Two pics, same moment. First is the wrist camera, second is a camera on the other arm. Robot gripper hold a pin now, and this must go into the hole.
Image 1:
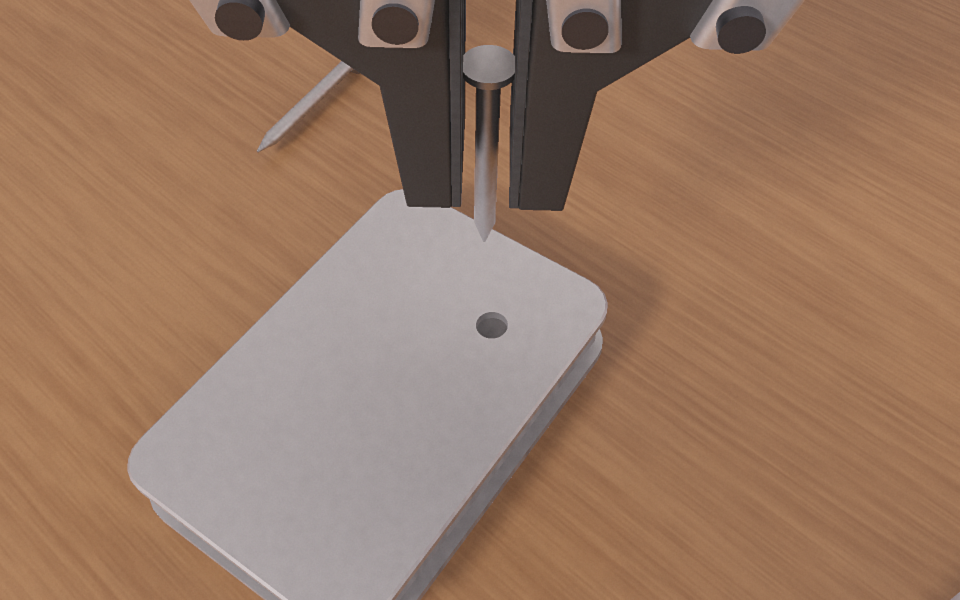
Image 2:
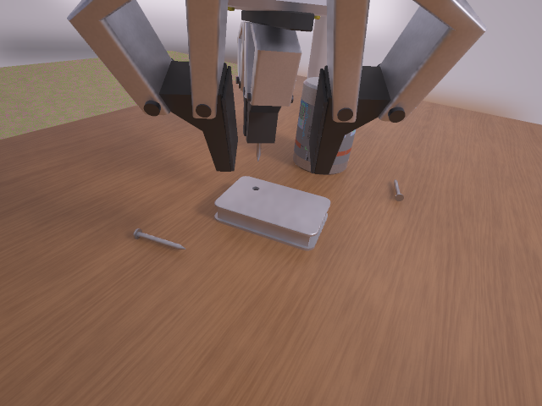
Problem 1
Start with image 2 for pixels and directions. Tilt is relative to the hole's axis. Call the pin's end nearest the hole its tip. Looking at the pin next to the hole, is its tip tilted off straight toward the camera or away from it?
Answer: Its tip is tilted off toward the camera.
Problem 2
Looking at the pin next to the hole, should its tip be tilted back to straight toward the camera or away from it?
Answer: Its tip should be tilted back away from the camera.
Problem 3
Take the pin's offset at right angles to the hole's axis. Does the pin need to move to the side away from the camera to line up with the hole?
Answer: Yes
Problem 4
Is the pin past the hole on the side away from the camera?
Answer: No
